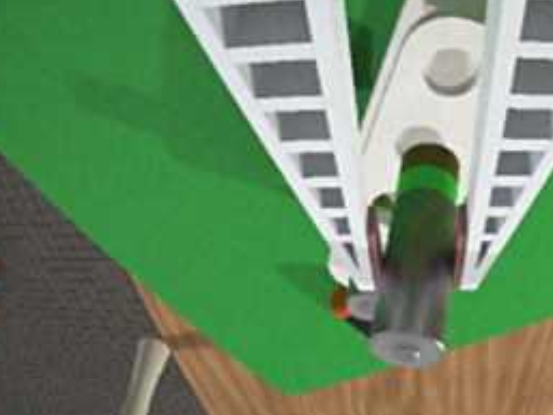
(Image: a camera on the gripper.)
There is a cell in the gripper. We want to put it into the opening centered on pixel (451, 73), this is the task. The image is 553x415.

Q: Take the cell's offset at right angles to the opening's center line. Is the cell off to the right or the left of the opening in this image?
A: The left
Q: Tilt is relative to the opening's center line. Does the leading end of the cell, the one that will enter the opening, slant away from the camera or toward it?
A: toward
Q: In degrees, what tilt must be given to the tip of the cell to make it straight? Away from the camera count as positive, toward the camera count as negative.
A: +5.8°
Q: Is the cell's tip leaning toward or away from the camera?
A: It's leaning toward the camera.
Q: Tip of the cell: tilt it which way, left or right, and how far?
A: 6.8° to the left
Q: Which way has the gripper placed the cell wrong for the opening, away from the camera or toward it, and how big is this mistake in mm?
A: Away from the camera, 14 mm.
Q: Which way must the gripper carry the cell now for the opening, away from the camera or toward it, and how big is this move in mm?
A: Toward the camera, 14 mm.
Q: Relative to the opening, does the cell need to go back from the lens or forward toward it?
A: Forward toward the lens, 14 mm.
